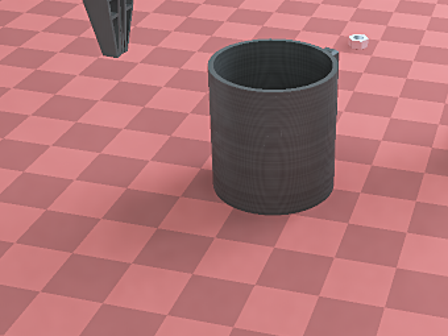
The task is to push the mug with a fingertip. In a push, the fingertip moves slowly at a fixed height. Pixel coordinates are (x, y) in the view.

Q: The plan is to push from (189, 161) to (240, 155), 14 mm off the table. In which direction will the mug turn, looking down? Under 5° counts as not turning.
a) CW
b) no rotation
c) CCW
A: a
